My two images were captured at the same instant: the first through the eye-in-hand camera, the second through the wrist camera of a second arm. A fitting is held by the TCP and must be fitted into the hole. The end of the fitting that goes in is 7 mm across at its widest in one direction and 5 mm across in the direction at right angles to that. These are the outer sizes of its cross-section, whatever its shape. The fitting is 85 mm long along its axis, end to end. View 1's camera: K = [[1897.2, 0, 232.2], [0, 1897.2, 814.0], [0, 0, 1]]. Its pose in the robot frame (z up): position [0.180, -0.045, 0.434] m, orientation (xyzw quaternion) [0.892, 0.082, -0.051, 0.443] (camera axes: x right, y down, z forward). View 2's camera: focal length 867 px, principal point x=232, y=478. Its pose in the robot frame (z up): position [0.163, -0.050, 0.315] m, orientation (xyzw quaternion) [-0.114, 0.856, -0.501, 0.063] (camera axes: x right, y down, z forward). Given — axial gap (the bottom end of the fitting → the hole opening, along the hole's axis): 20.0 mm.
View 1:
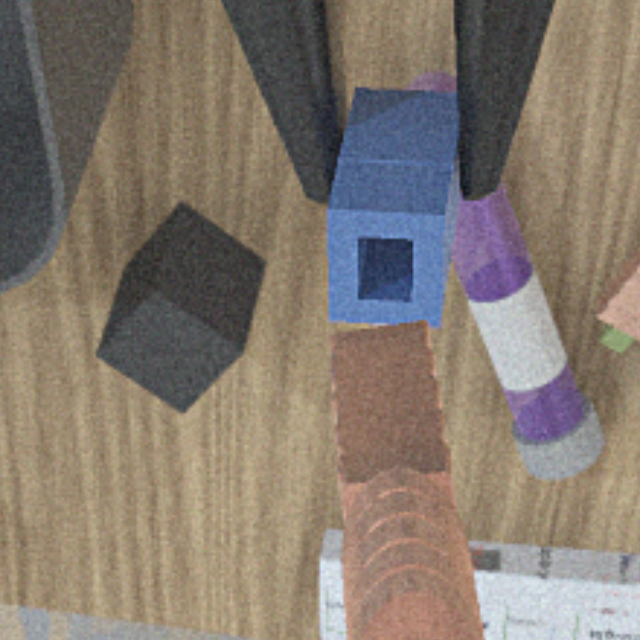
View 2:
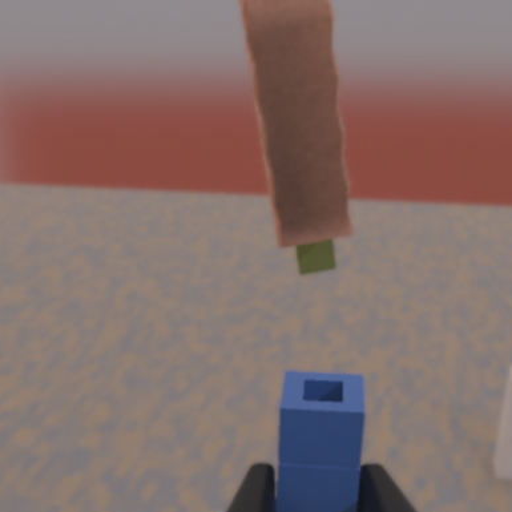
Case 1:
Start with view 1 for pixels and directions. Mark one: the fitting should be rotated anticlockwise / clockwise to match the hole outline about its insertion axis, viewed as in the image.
clockwise
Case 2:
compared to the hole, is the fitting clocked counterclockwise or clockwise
counterclockwise
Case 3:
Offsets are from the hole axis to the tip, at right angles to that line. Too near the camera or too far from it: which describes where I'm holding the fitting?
Too near the camera.
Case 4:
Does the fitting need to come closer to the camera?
No.
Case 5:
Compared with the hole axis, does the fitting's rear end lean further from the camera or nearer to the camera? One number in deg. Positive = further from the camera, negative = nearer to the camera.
-15
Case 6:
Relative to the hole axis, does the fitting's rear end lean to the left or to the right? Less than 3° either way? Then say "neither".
right
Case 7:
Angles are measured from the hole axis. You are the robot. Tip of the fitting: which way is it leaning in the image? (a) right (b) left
b
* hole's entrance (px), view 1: x=385, y=269
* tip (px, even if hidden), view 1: x=384, y=384
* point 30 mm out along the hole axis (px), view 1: x=349, y=455
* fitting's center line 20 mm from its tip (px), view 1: x=396, y=480
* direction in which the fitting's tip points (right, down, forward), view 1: [0.01, -0.62, 0.78]
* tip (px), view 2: x=315, y=260
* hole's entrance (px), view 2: x=323, y=390
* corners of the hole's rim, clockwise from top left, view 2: x=304, y=379, x=343, y=381, x=343, y=402, x=302, y=400
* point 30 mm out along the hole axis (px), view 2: x=336, y=185
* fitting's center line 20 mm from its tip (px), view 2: x=296, y=117
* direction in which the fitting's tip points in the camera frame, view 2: [0.18, 0.73, 0.66]
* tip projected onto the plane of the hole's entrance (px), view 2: x=308, y=391
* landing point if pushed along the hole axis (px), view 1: x=406, y=265
